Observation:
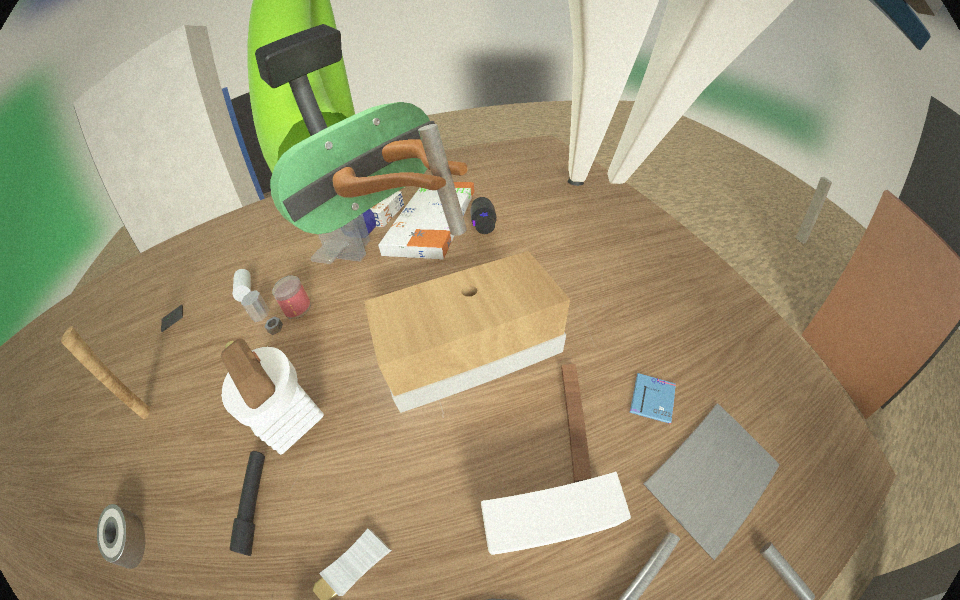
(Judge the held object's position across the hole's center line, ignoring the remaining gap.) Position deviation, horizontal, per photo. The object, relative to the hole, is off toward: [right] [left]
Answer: Left
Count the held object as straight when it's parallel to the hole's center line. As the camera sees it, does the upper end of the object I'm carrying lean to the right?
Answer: No
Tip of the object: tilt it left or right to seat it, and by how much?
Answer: Left by 9°
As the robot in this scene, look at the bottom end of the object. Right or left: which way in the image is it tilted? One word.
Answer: right
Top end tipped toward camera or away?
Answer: away
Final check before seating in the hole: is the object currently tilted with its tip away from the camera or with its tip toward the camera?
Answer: It is tilted with its tip 2° toward the camera.
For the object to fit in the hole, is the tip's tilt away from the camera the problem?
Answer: No
